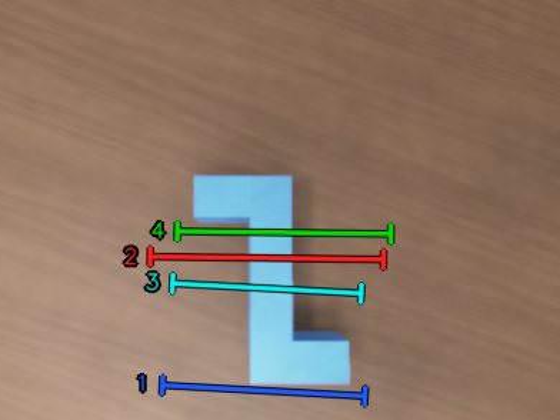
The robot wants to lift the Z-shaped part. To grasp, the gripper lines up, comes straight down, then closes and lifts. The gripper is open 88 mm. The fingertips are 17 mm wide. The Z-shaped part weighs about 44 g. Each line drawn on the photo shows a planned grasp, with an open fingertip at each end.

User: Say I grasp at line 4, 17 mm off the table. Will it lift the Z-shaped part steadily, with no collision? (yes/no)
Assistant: yes
